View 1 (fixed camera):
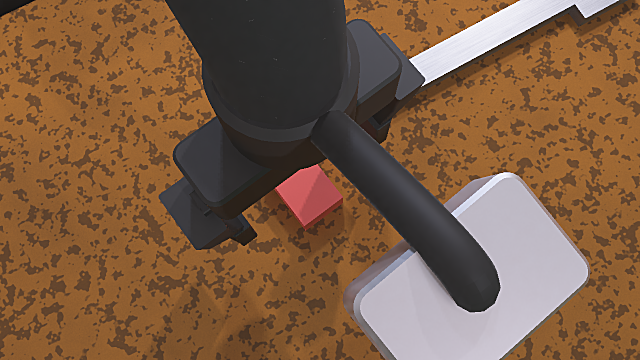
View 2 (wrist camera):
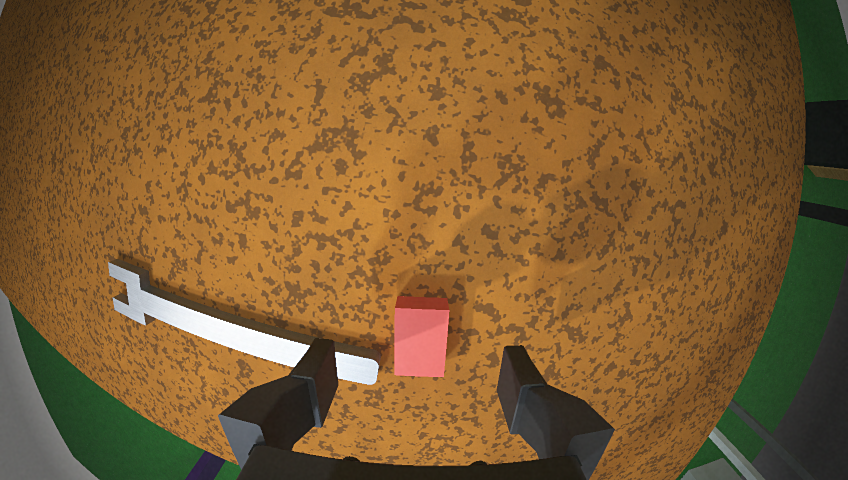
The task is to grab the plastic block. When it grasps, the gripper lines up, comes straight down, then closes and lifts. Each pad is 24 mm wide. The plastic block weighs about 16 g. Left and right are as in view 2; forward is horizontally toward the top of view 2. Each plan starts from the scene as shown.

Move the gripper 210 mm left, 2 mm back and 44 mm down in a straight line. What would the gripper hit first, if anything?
The wrench

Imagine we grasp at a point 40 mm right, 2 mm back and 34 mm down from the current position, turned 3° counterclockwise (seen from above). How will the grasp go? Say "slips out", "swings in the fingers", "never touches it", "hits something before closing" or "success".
hits something before closing

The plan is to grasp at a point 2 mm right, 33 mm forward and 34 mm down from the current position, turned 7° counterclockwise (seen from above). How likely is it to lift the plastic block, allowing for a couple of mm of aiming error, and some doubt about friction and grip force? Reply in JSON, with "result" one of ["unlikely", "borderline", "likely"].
{"result": "unlikely"}

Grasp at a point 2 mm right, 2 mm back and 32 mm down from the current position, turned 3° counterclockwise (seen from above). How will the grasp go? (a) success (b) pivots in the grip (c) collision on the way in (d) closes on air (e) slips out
c

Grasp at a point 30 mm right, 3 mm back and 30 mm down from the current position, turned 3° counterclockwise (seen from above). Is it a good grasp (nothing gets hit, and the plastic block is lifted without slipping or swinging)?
No.

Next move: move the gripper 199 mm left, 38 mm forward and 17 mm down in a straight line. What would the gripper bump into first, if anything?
Nothing

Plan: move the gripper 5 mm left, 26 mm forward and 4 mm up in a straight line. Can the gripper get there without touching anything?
Yes
